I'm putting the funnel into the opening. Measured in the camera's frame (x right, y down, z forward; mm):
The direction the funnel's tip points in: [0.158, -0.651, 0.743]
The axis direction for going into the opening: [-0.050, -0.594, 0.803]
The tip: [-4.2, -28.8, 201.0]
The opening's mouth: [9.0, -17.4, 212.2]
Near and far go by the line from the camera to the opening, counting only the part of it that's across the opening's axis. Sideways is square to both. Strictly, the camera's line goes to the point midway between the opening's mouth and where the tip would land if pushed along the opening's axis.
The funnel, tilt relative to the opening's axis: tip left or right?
Right
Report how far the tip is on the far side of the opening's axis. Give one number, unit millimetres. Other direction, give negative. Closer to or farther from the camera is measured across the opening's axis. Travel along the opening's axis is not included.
-17.2
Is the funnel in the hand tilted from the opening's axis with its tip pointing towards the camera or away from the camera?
Towards
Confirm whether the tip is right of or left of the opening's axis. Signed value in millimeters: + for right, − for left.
-11.5
